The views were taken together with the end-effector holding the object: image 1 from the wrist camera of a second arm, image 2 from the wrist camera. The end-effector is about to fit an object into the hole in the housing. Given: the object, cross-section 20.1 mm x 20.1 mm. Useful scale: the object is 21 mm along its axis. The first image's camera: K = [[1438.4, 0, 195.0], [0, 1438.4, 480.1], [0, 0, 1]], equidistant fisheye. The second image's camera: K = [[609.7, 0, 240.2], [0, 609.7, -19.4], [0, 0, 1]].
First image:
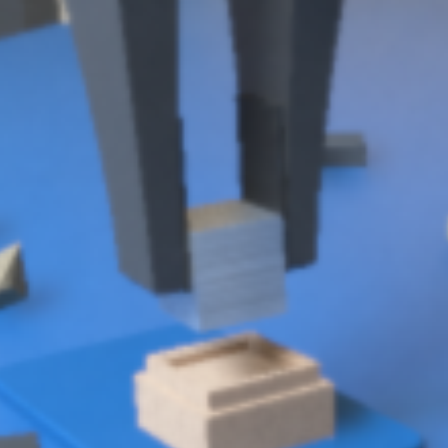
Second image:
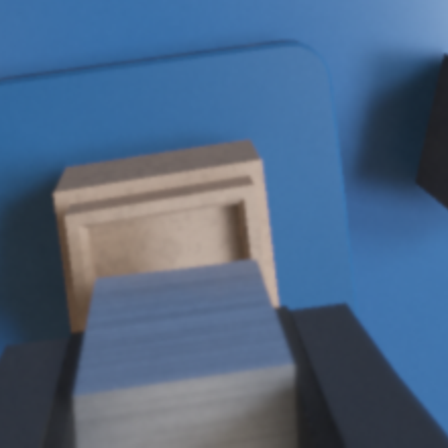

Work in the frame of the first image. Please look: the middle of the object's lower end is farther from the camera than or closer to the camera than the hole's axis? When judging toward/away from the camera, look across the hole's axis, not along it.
farther

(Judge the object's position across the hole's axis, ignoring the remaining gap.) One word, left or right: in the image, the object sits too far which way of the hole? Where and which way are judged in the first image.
left

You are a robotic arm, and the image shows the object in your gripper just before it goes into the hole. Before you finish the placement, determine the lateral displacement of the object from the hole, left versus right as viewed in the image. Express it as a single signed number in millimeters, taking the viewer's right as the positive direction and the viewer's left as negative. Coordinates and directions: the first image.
-1 mm

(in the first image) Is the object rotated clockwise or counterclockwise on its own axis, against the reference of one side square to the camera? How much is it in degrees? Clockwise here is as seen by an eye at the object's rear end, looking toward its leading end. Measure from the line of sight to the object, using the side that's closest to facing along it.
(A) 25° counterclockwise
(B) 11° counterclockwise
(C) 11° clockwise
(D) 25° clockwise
A

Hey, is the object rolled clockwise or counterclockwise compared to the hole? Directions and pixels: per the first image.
clockwise

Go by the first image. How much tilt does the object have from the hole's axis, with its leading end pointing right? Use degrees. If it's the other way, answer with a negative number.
1

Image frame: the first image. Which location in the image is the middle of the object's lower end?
[222, 310]

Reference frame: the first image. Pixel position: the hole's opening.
[231, 359]

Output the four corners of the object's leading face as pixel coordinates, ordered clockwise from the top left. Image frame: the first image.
[158, 308], [242, 290], [287, 313], [199, 332]

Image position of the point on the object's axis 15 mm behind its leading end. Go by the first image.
[217, 241]

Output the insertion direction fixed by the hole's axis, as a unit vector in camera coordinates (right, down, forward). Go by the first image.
[0.06, 0.91, 0.42]

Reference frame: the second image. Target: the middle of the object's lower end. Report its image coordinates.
[182, 347]

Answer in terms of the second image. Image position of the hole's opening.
[172, 292]

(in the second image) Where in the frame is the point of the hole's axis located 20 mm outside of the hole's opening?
[176, 386]

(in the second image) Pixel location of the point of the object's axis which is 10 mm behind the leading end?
[186, 403]

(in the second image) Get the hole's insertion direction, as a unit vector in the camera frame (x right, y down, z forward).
[-0.13, -0.01, 0.99]

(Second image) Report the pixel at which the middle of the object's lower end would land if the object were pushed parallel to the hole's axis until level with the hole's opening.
[179, 301]

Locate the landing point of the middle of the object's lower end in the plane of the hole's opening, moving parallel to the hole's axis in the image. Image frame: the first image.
[224, 358]

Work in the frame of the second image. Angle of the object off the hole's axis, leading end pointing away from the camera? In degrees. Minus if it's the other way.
-1
